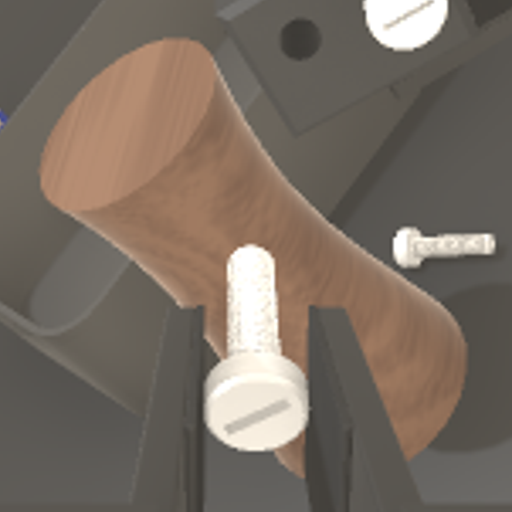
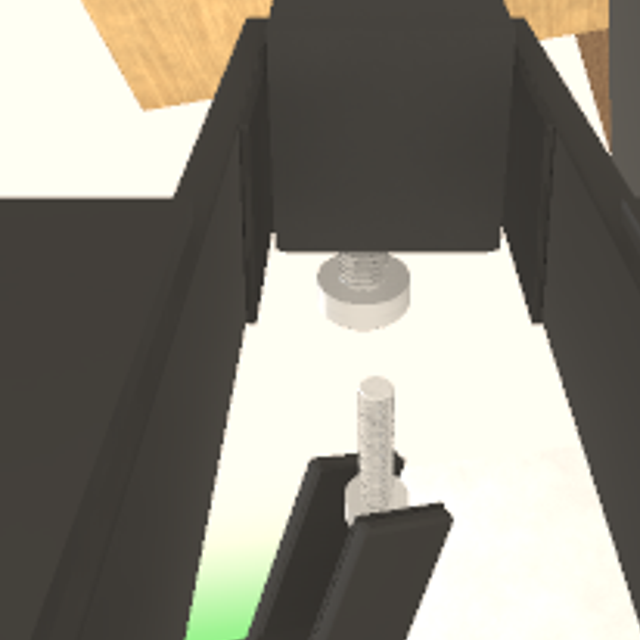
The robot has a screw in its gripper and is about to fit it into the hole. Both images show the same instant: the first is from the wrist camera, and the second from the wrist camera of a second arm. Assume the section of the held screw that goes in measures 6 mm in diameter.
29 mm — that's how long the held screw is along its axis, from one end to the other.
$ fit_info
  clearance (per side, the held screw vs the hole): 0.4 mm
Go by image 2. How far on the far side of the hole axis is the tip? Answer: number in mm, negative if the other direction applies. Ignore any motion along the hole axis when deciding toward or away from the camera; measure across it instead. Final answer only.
11.5
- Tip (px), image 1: (250, 264)
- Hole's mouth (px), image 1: (300, 39)
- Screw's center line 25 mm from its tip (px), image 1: (256, 395)
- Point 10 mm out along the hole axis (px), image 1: (303, 67)
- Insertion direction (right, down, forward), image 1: [0.00, -0.67, 0.74]
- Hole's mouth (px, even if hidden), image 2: (363, 156)
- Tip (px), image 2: (376, 387)
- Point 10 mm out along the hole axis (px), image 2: (362, 220)
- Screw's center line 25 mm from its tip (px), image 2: (376, 498)
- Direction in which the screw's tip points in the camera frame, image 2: [-0.01, -0.91, -0.41]
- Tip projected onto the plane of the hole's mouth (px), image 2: (379, 118)
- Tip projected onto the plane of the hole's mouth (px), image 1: (245, 88)
